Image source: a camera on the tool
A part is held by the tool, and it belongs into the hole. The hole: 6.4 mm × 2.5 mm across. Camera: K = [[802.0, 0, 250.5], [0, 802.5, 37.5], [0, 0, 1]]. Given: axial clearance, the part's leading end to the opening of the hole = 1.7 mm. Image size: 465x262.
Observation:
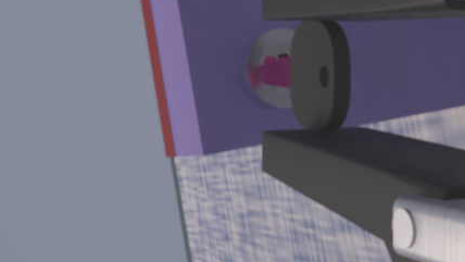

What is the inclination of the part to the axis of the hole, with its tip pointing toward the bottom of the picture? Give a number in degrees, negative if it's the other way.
-8
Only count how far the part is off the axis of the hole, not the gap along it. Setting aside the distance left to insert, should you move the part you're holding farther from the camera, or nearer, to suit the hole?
Farther
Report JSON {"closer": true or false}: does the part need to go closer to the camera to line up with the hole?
{"closer": false}
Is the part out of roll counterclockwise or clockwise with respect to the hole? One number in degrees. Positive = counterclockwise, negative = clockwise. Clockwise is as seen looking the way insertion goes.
-8
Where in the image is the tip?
(263, 69)
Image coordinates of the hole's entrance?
(285, 67)
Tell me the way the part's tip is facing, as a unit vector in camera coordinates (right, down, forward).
[-0.33, 0.00, 0.94]
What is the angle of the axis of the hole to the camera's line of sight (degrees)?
22°
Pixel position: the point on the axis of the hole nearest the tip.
(287, 67)
